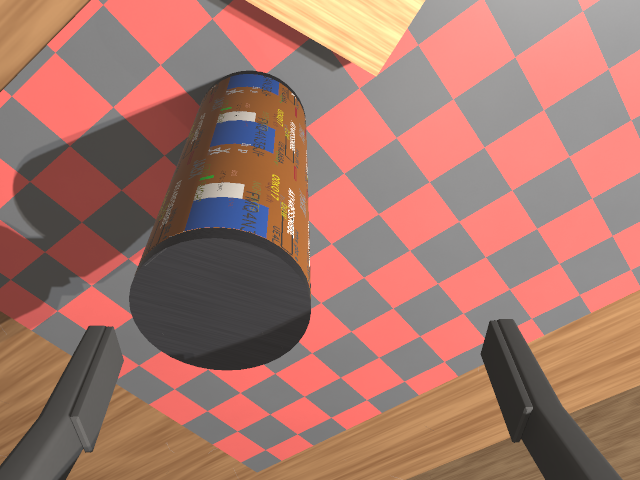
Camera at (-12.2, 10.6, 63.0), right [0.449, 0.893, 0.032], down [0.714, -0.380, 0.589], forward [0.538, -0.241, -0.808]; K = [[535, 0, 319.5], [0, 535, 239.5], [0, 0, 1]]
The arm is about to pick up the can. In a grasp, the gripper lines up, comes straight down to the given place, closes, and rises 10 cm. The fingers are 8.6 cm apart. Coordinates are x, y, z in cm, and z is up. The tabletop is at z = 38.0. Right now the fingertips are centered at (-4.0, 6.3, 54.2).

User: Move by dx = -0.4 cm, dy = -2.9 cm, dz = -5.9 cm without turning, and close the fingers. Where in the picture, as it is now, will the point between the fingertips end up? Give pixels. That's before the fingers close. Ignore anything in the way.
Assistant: (220, 230)

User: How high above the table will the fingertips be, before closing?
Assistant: 10.3 cm

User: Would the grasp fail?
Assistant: No
